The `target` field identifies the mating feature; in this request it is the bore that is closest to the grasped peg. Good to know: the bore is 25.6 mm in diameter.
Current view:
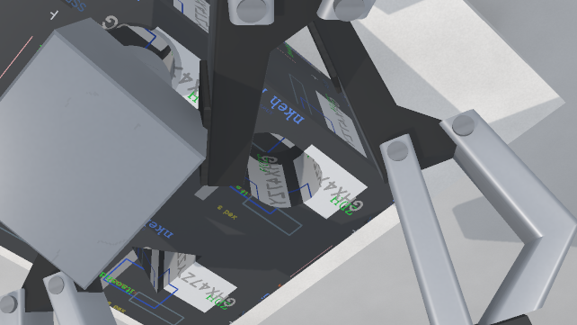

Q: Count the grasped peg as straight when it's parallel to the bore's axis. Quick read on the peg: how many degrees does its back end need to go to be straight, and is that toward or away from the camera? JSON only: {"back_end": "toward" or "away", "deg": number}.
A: {"back_end": "away", "deg": 19.7}
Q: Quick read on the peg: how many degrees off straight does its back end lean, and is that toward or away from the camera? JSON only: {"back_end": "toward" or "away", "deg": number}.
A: {"back_end": "toward", "deg": 19.7}
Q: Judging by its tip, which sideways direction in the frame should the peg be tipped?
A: Left
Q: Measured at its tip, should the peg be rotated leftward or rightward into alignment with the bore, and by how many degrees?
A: Leftward, 6.2°
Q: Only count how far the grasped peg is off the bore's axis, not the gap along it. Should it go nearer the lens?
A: No
